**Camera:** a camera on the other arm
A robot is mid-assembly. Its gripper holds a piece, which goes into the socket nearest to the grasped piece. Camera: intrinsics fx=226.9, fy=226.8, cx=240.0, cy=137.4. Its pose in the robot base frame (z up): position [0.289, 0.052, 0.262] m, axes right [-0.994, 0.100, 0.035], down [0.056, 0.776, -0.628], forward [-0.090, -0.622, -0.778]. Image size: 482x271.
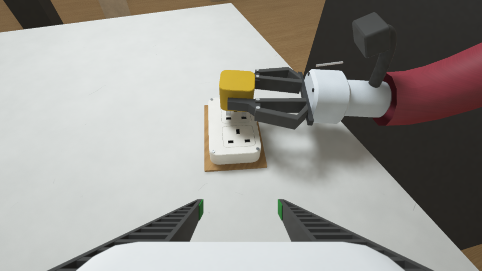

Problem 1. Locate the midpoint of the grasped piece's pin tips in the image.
[236, 110]
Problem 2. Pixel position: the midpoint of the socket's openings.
[235, 113]
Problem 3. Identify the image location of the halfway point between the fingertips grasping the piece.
[229, 91]
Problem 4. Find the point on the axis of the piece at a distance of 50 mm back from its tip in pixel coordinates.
[237, 83]
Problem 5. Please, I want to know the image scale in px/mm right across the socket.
0.7
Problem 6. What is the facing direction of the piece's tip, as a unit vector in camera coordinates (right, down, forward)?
[-0.04, 0.56, 0.83]
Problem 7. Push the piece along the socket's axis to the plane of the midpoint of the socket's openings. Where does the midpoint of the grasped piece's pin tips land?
[236, 113]
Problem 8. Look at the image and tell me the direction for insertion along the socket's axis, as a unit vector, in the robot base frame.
[0.00, 0.00, -1.00]
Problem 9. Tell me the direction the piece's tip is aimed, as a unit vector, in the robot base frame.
[-0.01, -0.09, -1.00]
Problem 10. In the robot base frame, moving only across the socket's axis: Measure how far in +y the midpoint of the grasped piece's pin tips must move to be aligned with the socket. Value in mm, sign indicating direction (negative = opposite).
-0.7
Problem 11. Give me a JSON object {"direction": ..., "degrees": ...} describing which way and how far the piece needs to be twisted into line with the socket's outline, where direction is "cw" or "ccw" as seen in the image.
{"direction": "ccw", "degrees": 8.1}
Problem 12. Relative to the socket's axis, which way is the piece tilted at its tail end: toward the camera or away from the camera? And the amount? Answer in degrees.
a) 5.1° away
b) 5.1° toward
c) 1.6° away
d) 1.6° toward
b
